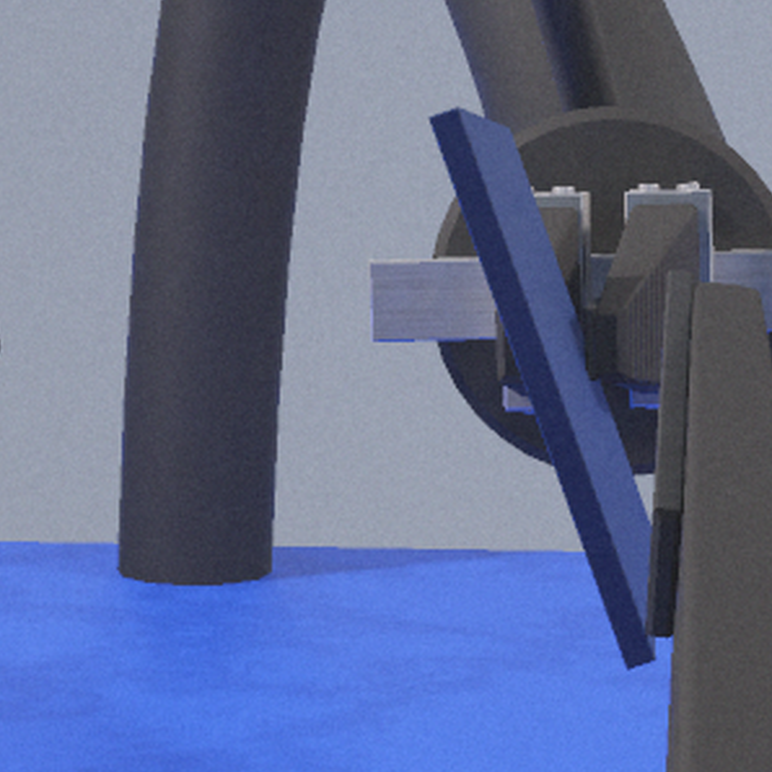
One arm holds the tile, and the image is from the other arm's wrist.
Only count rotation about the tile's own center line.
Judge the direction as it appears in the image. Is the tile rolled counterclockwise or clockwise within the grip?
counterclockwise
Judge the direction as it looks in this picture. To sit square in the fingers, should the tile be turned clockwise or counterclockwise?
clockwise
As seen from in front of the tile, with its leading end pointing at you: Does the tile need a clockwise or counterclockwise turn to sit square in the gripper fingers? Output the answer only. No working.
clockwise
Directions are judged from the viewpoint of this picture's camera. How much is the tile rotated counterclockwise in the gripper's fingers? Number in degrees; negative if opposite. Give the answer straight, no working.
18
